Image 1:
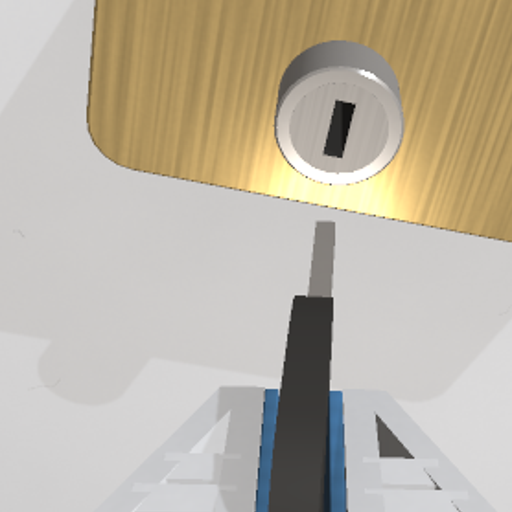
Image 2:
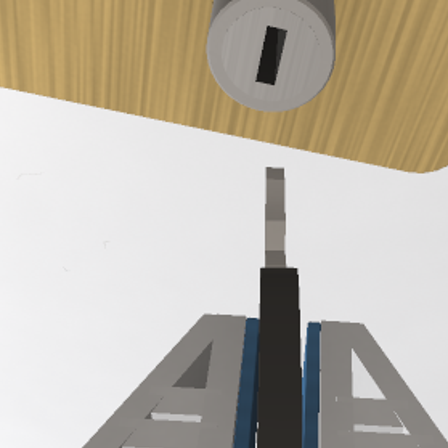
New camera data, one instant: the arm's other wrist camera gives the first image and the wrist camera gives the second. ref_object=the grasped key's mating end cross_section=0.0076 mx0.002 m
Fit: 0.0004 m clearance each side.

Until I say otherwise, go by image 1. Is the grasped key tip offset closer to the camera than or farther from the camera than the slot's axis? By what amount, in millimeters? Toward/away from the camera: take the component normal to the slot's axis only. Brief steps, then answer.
Image 1: tip at [325, 236], slot at [339, 129]
Image 2: tip at [274, 175], slot at [271, 56]
Let g be the gap along the axis, d the offset away from image 1's camera, and s the offset to the right in image 1
s ≈ -1.5 mm
In image 1 it looks 11.8 mm out along the axis: 0.42 g + 0.91 d + 0.01 s = 11.8
In image 2 it looks 12.6 mm out along the axis: 0.5 g - 0.86 d + 0.07 s = 12.6
Solving: g = 26.6 mm, d = 0.7 mm
So: Farther, 0.7 mm
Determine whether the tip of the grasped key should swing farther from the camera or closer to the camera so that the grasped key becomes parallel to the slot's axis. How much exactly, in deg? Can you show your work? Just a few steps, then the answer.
If it were straight, the grasped key would be seen about 32° from end-on
It's seen about 32° from end-on
Its back end leans 32 - 32 = 0°
So: 0°
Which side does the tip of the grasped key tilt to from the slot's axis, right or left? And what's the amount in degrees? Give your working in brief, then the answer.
Tip at [325, 236]
30 mm back along its center line: [308, 429]
If it were straight, that would be at [322, 427]
The difference has a component of 13.9 px left
At about 12.15 px/mm, that's 13.9 / 12.15 = 1.1 mm
Its back end leans asin(1.1 / 30) = 2° that way, so its tip points right
So: Right, 2°
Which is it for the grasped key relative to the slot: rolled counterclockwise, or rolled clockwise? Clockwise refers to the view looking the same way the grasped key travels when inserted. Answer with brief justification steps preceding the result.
Across its tip, its midline runs from [316, 235] to [335, 236]
Matched to the slot, that would run from [316, 234] to [334, 238]
So it's rolled about 10° counterclockwise
So: Counterclockwise
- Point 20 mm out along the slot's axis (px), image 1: [339, 201]
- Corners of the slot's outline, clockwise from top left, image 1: [335, 99], [355, 103], [342, 158], [322, 154]
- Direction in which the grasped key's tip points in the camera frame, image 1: [0.06, -0.54, 0.84]
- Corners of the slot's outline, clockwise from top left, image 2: [267, 25], [287, 30], [274, 85], [255, 81]
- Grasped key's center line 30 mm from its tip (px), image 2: [274, 381]
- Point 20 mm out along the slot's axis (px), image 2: [264, 145]
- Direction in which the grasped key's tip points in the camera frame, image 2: [-0.01, -0.80, 0.60]
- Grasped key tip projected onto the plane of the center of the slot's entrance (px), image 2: [282, 51]
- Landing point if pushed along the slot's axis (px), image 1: [328, 134]
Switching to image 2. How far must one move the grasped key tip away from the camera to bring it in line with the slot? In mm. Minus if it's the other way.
0.8
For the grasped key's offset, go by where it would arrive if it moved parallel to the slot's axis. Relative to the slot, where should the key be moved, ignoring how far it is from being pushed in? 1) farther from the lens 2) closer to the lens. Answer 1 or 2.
1
